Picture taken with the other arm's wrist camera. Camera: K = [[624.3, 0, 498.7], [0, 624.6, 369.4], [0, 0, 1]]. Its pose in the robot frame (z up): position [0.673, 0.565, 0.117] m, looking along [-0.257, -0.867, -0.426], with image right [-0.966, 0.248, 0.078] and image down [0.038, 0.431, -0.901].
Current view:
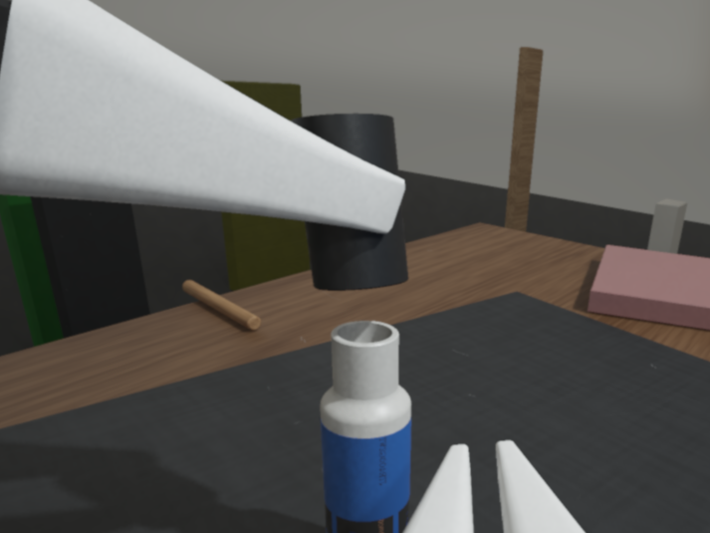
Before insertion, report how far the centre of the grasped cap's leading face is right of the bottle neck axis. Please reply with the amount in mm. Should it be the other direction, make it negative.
-1

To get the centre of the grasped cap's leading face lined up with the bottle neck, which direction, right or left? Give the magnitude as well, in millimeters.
Right, 1 mm

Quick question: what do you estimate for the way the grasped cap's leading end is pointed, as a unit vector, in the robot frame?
[-0.09, 0.19, -0.98]

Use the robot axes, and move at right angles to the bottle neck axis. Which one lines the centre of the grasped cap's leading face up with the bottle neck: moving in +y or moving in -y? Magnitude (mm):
+y, 2 mm

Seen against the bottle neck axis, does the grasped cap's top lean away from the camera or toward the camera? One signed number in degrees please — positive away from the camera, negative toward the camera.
11

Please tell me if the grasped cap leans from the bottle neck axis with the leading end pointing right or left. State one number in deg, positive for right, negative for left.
6

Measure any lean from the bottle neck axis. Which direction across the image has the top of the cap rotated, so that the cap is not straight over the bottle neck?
Left

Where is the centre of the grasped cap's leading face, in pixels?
x=361, y=283

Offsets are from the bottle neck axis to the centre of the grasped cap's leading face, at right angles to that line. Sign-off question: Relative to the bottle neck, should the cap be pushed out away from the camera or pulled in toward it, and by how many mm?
In toward the camera, 2 mm

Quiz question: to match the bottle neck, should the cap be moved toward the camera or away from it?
Toward it

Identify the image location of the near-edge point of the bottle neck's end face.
x=365, y=345

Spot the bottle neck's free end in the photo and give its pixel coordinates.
x=365, y=332

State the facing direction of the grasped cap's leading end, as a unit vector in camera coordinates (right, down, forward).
[0.05, 0.96, 0.27]

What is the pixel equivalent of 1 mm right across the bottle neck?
4.8

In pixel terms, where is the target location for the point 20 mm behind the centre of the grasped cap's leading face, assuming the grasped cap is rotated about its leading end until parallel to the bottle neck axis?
x=360, y=184

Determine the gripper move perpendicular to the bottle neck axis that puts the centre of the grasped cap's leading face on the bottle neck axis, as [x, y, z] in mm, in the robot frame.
[-0.4, 2.2, 0.0]

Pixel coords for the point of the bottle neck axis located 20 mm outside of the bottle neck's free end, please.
x=363, y=238

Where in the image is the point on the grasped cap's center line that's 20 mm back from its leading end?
x=350, y=183

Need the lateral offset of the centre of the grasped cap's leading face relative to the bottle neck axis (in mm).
2 mm
